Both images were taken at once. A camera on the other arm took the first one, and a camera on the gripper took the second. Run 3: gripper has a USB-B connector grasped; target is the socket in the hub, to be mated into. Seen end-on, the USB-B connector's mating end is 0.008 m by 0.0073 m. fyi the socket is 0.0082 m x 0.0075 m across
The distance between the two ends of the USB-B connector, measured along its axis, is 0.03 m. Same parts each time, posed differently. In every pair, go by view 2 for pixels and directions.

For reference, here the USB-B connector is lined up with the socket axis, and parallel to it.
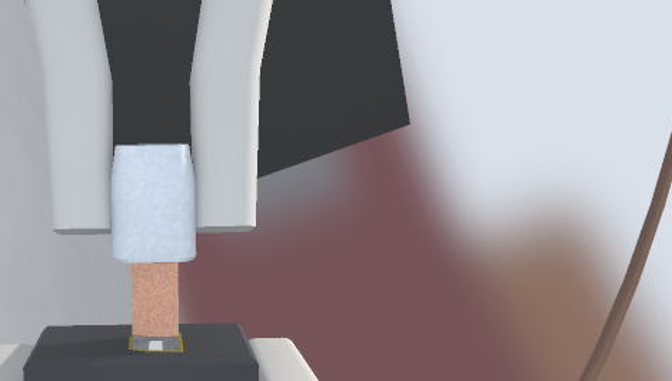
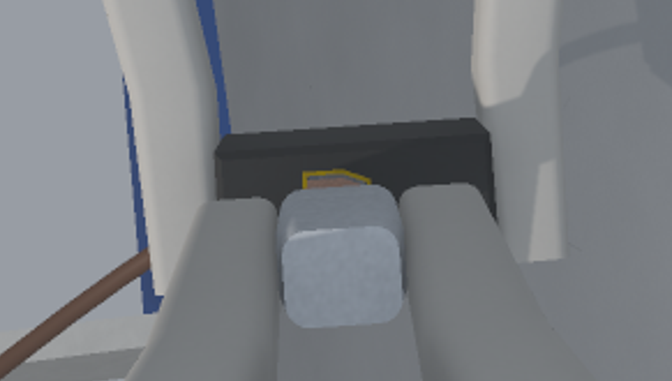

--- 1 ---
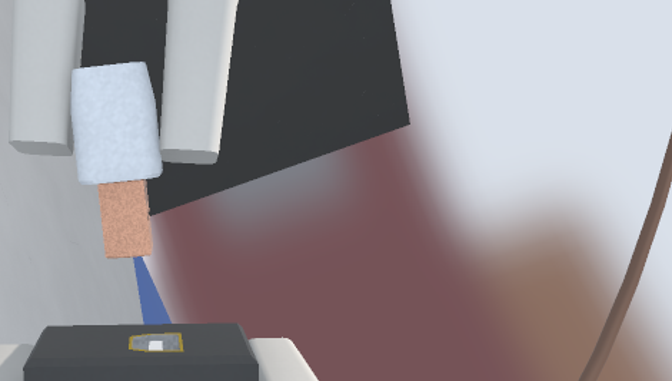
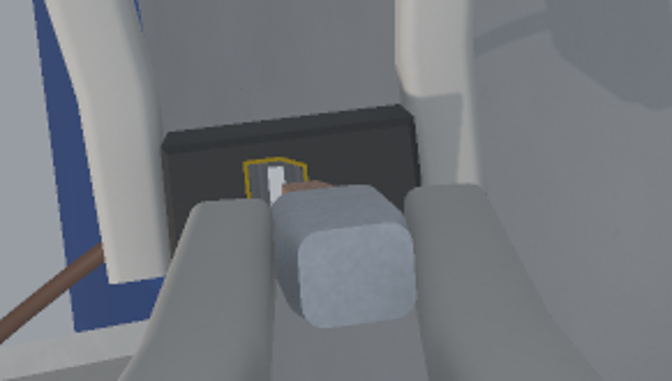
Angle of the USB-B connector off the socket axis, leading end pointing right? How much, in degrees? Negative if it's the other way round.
-5
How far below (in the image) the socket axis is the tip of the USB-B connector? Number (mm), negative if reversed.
0
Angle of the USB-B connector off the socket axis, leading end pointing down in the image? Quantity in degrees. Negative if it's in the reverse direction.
0
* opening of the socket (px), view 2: (277, 191)
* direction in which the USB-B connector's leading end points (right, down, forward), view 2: [-0.16, 0.08, 0.98]

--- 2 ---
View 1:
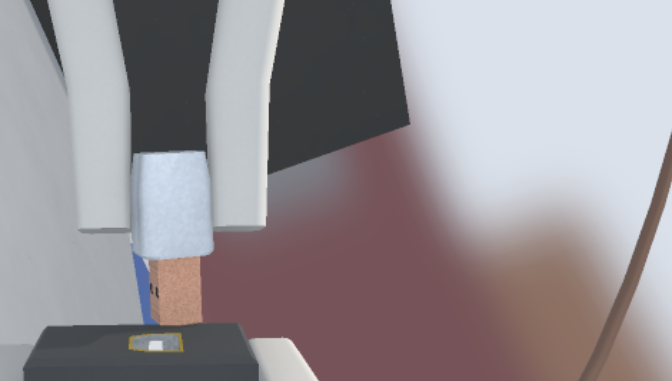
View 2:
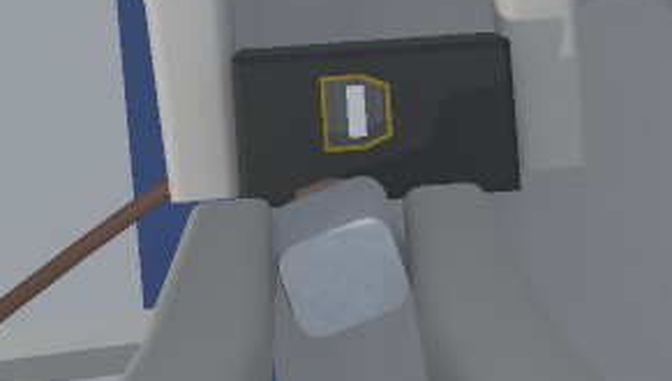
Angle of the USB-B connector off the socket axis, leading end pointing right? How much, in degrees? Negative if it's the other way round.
-1
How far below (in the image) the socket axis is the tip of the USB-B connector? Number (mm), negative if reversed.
12
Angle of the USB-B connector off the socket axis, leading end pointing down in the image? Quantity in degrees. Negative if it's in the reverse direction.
0
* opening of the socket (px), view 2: (356, 112)
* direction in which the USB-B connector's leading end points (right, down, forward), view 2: [-0.02, 0.06, 1.00]

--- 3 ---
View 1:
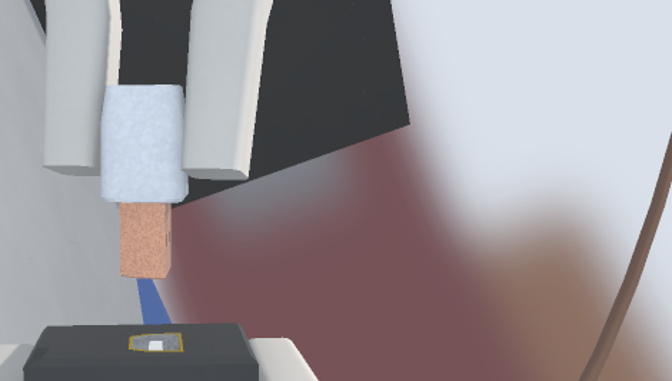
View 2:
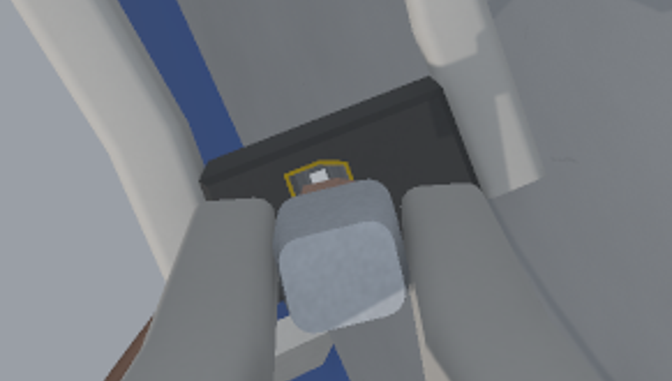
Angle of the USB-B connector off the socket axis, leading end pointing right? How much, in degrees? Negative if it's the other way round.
1
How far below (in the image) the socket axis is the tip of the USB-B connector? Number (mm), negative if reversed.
0
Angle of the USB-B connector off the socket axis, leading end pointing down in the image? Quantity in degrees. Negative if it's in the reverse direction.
0
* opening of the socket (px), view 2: (325, 195)
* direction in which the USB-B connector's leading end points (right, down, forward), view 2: [0.00, 0.07, 1.00]

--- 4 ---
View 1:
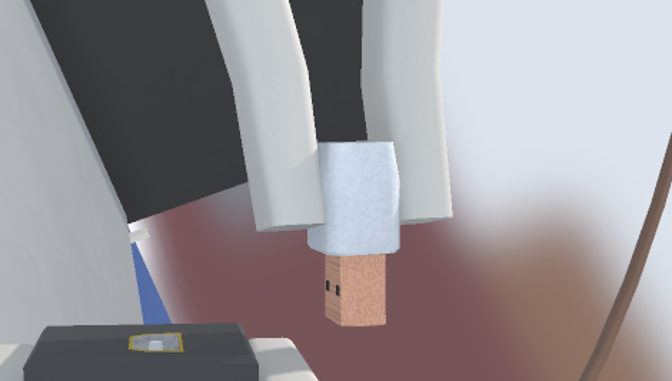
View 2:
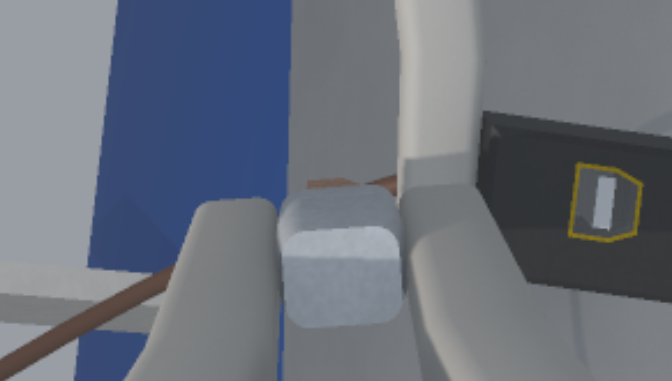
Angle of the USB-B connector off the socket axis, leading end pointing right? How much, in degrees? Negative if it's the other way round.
0
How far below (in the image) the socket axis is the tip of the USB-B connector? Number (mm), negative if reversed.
0
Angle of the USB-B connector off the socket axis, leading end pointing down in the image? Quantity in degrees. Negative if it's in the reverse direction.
0
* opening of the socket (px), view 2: (606, 204)
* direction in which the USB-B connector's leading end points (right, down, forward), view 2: [0.00, 0.07, 1.00]

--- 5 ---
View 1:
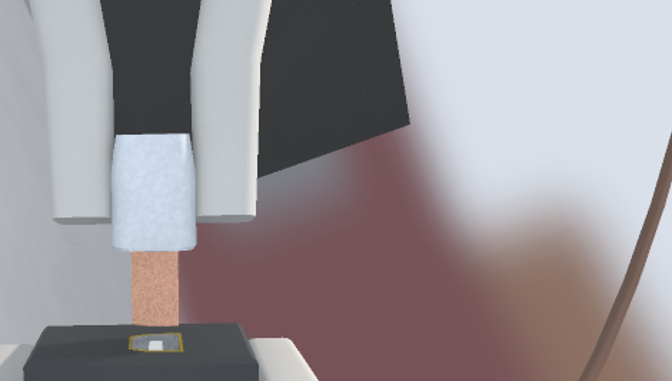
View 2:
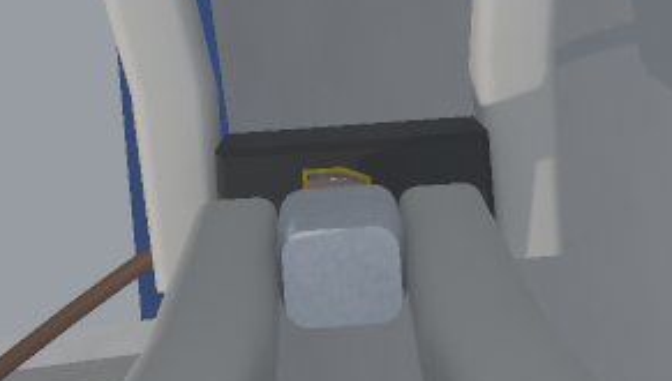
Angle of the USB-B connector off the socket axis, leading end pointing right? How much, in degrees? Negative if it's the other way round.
0
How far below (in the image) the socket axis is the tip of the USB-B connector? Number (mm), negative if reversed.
0
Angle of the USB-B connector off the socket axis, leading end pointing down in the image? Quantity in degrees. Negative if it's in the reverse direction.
0
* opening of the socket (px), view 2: (338, 204)
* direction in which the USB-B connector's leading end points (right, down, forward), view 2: [0.00, 0.07, 1.00]
